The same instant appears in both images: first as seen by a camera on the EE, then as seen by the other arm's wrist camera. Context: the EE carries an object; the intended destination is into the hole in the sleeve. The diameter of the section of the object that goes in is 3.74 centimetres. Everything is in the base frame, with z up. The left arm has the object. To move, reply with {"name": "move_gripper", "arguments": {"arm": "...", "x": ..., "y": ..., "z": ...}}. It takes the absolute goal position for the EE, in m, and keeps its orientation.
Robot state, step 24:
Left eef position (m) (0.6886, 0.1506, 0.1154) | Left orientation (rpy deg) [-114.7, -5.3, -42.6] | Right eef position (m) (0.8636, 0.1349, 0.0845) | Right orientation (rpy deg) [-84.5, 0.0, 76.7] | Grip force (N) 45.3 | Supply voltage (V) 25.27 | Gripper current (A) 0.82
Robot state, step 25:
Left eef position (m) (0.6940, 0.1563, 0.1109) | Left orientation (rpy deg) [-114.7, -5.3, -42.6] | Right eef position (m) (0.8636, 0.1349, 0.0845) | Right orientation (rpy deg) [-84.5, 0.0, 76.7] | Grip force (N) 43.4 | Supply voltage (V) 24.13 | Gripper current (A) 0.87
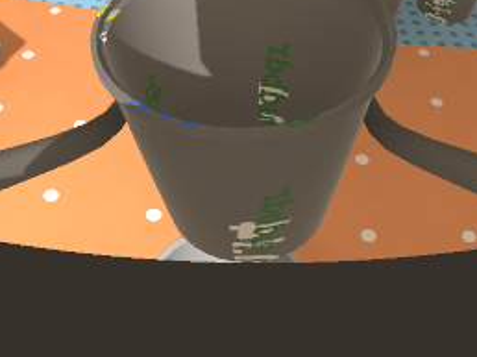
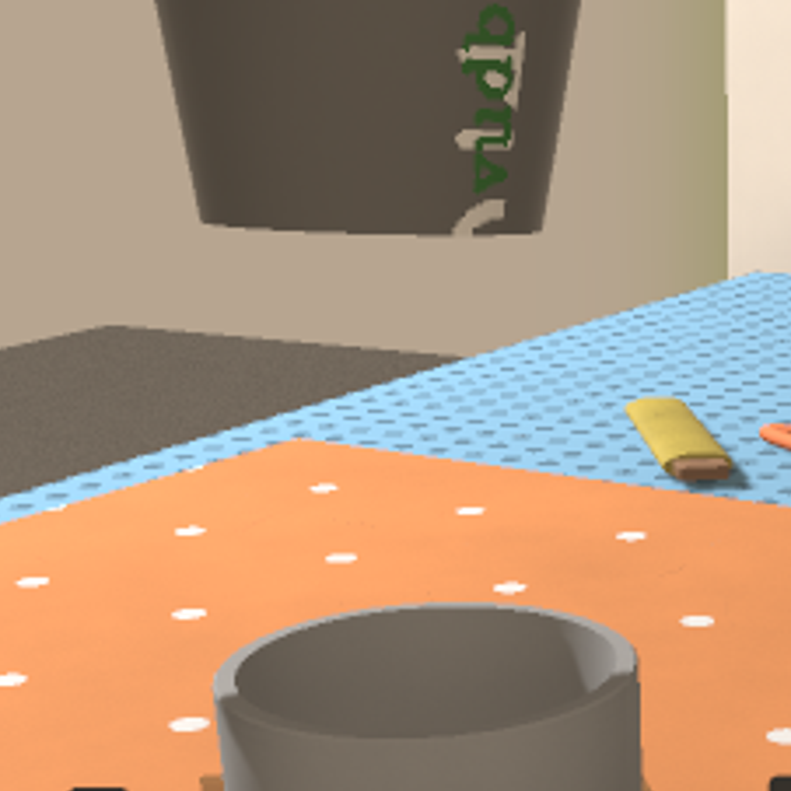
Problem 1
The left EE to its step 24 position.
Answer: {"name": "move_gripper", "arguments": {"arm": "left", "x": 0.6886, "y": 0.1506, "z": 0.1154}}
